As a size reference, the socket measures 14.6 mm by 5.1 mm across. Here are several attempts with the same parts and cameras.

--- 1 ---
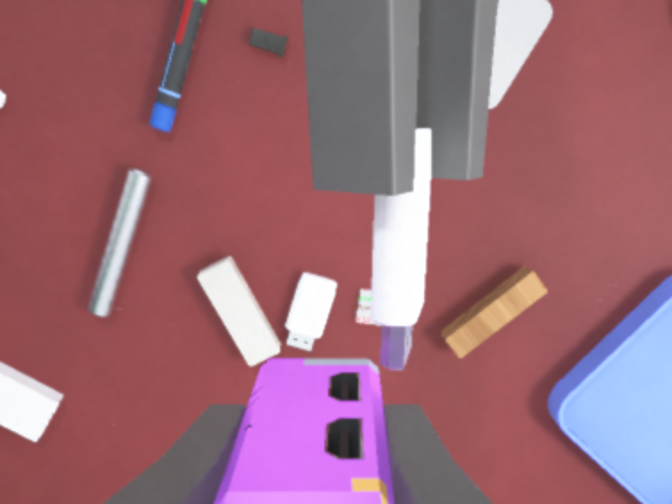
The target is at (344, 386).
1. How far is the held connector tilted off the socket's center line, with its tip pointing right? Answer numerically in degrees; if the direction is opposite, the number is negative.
-1

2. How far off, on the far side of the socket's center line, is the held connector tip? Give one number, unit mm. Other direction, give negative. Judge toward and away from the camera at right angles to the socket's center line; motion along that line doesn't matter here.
2.1
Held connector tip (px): (395, 357)
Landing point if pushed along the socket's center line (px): (395, 382)

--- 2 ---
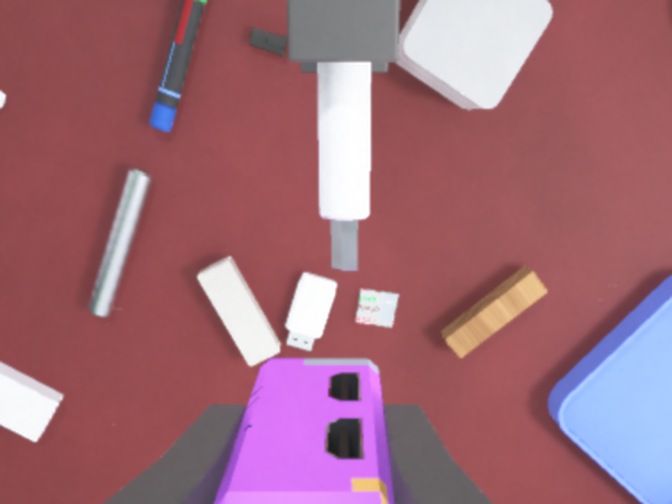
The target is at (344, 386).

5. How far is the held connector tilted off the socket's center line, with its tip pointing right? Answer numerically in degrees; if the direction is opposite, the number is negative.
0

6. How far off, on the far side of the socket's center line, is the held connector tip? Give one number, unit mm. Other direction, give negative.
0.0
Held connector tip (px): (344, 263)
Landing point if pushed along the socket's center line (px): (344, 386)

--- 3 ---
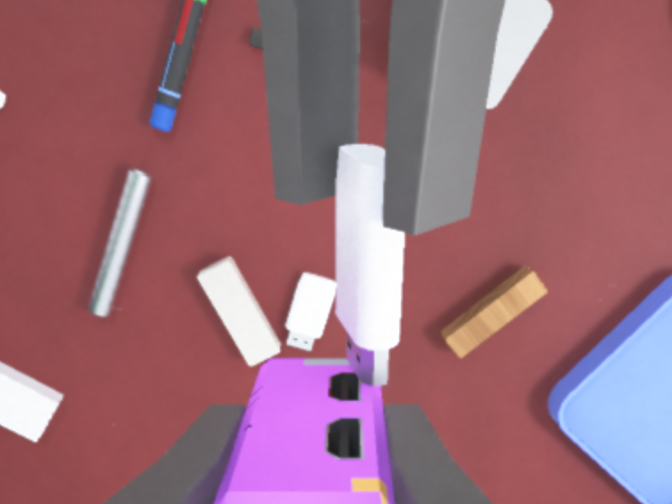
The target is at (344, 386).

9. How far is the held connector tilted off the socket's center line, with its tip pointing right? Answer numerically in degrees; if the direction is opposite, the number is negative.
-1

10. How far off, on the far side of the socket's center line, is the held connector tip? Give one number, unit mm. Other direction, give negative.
4.9
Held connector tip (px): (364, 370)
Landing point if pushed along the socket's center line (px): (364, 377)

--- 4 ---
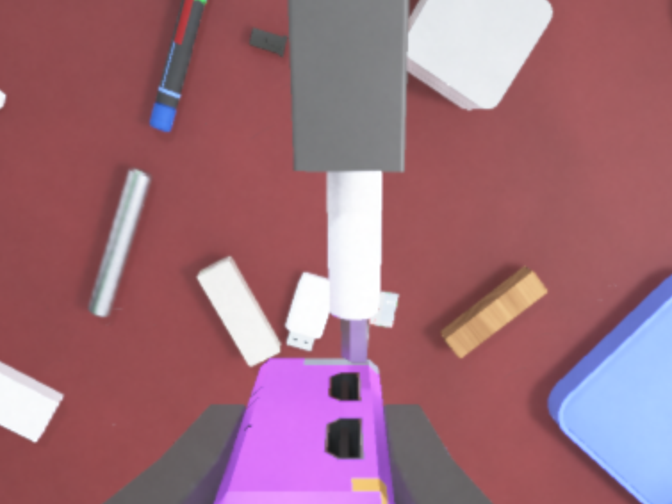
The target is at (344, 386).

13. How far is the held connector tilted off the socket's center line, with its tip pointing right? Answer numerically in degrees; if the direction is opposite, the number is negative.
0

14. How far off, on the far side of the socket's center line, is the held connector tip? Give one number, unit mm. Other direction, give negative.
-3.2
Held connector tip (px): (355, 346)
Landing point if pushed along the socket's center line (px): (355, 392)

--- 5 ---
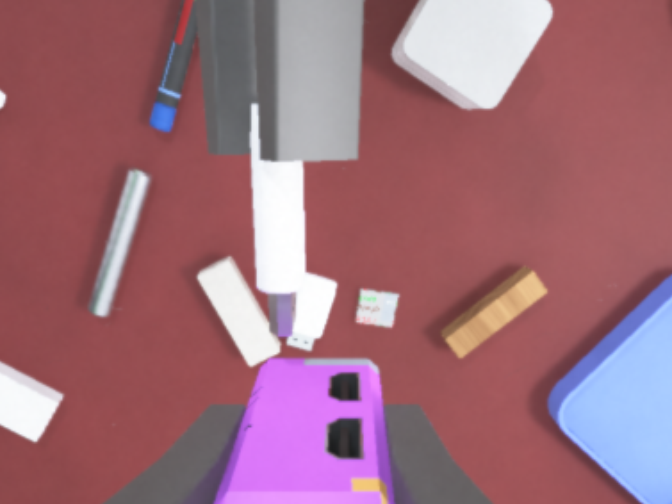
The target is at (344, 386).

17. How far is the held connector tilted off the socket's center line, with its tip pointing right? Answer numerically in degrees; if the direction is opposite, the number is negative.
0

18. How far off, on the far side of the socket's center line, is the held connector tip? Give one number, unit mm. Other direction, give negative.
10.0
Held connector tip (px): (283, 326)
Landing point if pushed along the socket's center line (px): (284, 369)

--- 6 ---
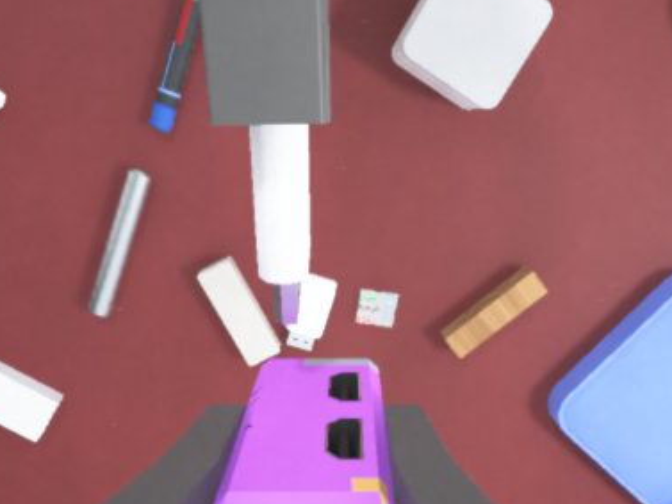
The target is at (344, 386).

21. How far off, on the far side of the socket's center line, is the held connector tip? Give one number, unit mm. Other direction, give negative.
-0.1
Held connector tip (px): (287, 307)
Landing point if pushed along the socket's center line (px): (289, 387)

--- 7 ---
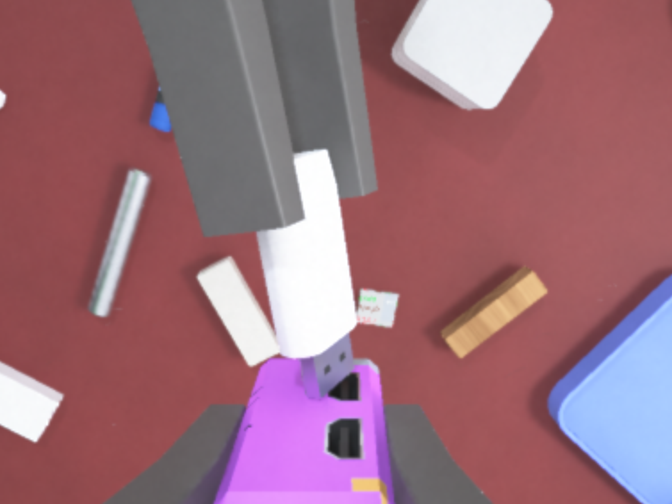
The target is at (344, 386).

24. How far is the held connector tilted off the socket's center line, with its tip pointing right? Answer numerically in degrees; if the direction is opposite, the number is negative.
9

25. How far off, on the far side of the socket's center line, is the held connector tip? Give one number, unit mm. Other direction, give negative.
-1.3
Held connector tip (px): (327, 383)
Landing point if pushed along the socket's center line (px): (328, 388)

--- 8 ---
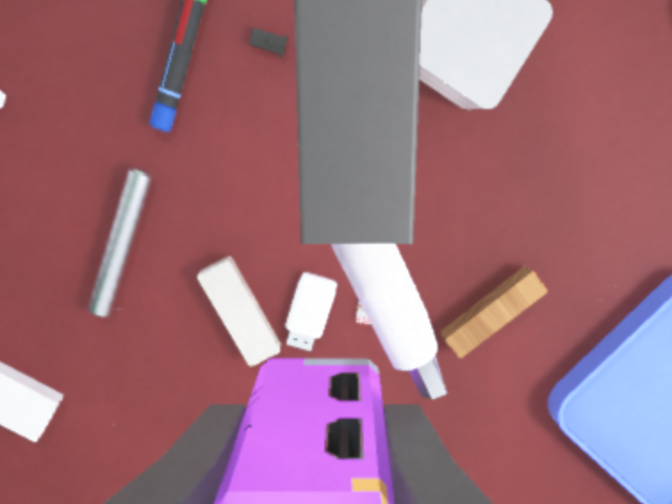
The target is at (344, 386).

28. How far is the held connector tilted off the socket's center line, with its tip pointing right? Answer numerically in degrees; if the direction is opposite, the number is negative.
24

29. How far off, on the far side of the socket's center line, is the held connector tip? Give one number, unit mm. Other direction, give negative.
-3.3
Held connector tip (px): (429, 378)
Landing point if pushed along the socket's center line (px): (429, 394)
